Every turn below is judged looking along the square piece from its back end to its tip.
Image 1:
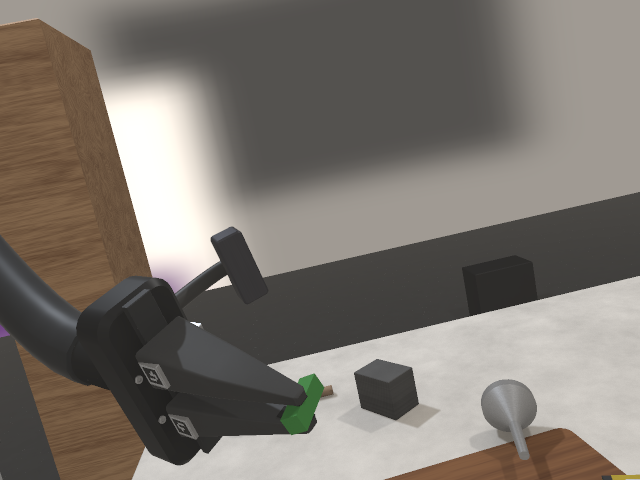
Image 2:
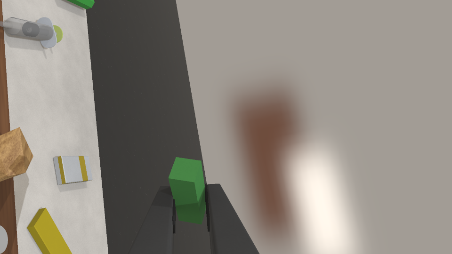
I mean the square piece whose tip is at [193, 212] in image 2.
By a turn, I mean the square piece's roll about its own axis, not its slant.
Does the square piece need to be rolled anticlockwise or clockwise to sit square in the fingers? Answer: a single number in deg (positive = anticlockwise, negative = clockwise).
17

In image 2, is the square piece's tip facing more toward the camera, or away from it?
Away

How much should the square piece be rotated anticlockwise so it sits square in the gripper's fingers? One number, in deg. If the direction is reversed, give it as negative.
17
